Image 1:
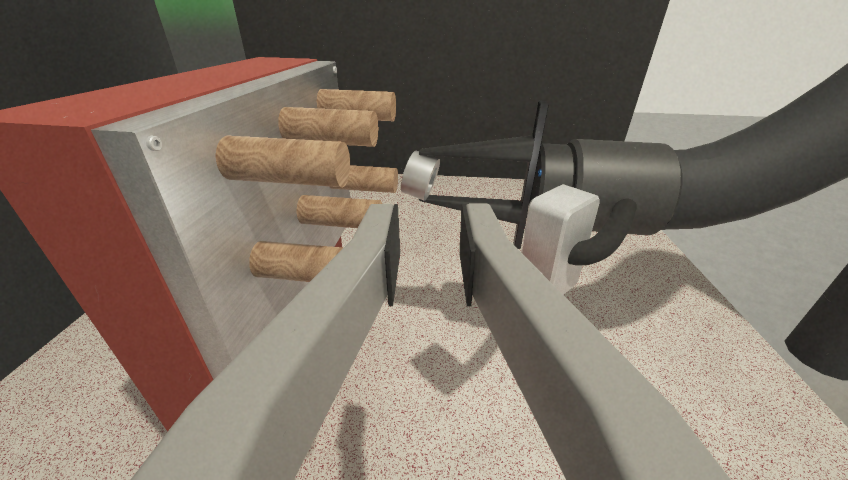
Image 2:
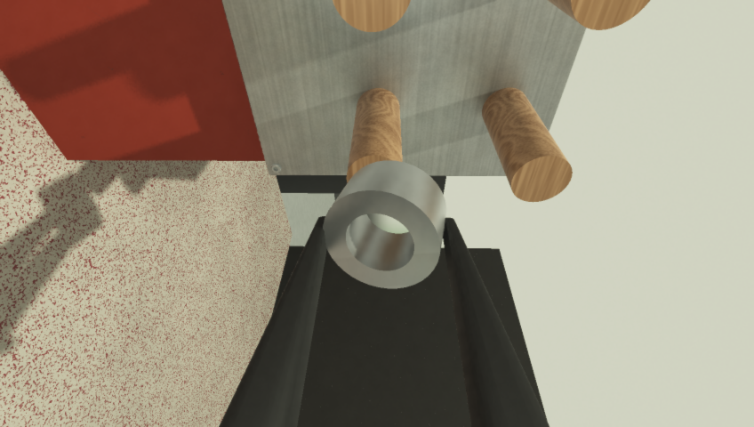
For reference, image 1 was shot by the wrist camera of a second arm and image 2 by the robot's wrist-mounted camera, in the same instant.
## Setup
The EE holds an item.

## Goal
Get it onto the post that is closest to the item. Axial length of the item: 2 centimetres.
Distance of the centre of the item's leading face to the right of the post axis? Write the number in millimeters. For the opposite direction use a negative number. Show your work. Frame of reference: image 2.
Leading end at (393, 208), post at (374, 179)
Gap along the axis ≈ 10.3 mm
Pushed straight on, it lands at (393, 189)
Its miss has a component of 18.9 px to the right
Scale that way ≈ 2.77 px/mm
Offset = 18.9 / 2.77 = 6.8 mm
Answer: 6.8
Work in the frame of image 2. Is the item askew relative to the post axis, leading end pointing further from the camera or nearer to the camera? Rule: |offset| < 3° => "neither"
further
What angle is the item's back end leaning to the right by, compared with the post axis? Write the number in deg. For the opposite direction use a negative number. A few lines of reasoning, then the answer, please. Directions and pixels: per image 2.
Leading end at (393, 208)
20 mm back along its center line: (379, 242)
If it were straight, that would be at (394, 252)
The difference has a component of 15.1 px to the left
At about 3.34 px/mm, that's 15.1 / 3.34 = 4.5 mm
Its back end leans asin(4.5 / 20) = 13° that way, so its leading end points to the right
Answer: -13
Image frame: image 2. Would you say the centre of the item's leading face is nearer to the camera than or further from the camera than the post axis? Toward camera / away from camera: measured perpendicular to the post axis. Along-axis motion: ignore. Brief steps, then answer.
Image 2: leading end at (393, 208), post at (374, 179)
Image 1: leading end at (409, 171), post at (395, 180)
Let g be the gap along the axis, d the offset away from image 2's camera, and s the offset to the right in image 2
s ≈ 6.8 mm
In image 2 it looks 9.6 mm out along the axis: 0.61 g + 0.79 d - 0.04 s = 9.6
In image 1 it looks 10.4 mm out along the axis: 0.98 g + 0.17 d - 0.07 s = 10.4
Solving: g = 10.3 mm, d = 4.5 mm
Answer: further
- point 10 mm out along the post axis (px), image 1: (407, 181)
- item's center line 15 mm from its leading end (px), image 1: (426, 177)
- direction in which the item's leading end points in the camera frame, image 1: [-0.93, -0.35, 0.11]
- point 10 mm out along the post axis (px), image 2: (373, 197)
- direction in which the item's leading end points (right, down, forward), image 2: [0.26, -0.53, 0.81]
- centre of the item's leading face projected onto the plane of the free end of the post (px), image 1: (396, 170)
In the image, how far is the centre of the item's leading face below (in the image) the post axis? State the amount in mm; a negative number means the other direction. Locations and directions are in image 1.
-8.0
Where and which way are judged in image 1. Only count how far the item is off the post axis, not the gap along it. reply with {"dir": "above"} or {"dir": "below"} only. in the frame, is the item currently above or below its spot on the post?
{"dir": "above"}
